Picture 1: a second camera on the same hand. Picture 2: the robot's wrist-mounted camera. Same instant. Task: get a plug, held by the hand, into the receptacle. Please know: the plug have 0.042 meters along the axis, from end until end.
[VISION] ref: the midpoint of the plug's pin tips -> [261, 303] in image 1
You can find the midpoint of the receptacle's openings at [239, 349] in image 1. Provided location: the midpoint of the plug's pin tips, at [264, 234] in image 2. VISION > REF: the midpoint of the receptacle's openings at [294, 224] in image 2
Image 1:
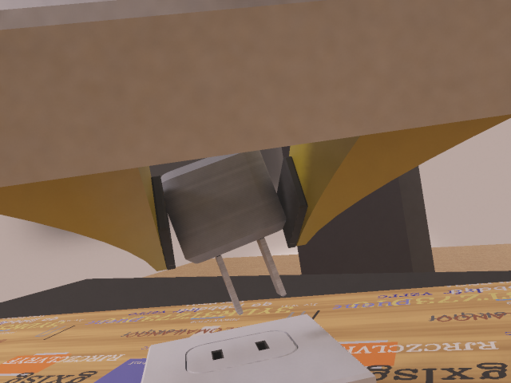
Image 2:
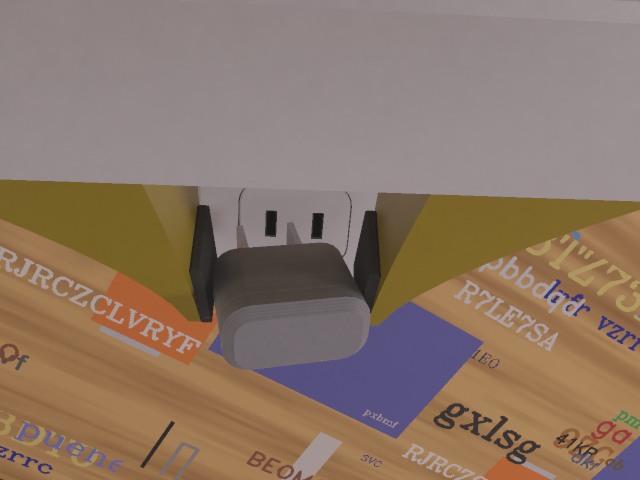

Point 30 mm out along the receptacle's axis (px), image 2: [293, 279]

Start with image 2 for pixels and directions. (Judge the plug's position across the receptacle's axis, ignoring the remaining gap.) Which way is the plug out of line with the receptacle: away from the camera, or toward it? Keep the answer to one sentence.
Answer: It is out of line toward the camera.

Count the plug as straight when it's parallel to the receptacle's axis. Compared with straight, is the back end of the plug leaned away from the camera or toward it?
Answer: Away from the camera

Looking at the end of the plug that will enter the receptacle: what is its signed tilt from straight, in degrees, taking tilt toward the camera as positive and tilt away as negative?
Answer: 3°
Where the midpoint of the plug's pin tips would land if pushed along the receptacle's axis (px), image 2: [266, 214]

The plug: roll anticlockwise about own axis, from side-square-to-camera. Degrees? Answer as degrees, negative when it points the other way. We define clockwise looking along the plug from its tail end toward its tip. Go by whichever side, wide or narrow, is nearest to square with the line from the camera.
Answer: -17

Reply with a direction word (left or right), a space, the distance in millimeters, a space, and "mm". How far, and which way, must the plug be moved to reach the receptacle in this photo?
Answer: right 7.6 mm

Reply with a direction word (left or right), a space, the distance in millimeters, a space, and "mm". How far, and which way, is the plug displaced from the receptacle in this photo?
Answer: left 7.6 mm
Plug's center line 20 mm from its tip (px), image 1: [234, 236]

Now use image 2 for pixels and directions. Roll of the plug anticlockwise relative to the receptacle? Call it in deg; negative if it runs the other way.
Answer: 1
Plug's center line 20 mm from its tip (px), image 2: [279, 277]
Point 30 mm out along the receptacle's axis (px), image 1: [223, 243]
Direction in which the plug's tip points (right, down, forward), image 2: [-0.24, -0.50, 0.84]
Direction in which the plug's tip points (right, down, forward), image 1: [0.36, 0.93, -0.03]
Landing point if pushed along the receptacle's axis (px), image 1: [268, 347]

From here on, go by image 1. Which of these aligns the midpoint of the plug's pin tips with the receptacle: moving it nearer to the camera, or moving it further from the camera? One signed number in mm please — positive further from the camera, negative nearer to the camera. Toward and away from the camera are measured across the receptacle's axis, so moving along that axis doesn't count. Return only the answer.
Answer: 2.0

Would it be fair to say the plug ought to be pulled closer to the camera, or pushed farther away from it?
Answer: pushed

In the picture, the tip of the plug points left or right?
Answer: right

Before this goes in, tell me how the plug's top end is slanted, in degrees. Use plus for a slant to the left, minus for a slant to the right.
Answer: +12°
